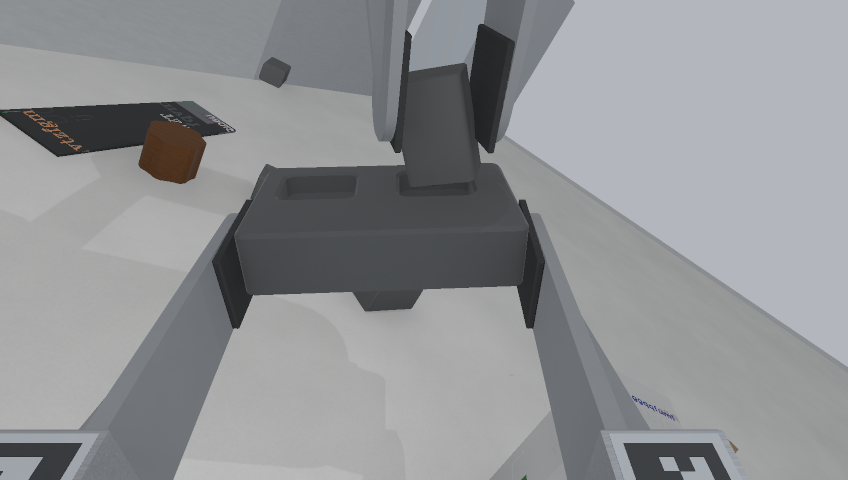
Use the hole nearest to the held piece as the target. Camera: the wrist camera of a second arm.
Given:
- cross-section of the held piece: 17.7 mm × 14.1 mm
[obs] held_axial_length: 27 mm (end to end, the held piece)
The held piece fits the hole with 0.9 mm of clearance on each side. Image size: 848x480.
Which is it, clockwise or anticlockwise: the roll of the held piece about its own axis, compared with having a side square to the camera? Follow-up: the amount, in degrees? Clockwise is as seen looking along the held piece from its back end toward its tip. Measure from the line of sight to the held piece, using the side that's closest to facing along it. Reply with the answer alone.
Clockwise, 14°
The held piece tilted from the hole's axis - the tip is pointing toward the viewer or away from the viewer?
Toward
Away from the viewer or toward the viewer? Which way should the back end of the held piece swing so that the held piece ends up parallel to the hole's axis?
Toward
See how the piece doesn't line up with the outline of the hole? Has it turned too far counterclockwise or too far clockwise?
clockwise
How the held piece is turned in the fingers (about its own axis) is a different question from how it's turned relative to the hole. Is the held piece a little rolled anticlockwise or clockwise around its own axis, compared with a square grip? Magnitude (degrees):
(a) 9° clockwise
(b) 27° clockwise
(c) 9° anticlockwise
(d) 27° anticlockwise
b
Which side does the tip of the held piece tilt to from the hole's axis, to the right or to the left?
Right
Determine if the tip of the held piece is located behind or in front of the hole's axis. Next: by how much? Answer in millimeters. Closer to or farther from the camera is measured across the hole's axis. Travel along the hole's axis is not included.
Behind, 0.5 mm
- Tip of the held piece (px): [446, 175]
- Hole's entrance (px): [435, 182]
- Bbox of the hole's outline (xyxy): [398, 169, 476, 195]
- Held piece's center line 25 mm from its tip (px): [428, 79]
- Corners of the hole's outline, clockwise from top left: [398, 171], [467, 169], [476, 193], [399, 195]
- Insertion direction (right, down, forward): [0.01, 0.86, 0.50]
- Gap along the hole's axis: 1.8 mm
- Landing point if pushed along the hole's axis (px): [445, 181]
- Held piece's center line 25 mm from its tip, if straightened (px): [447, 78]
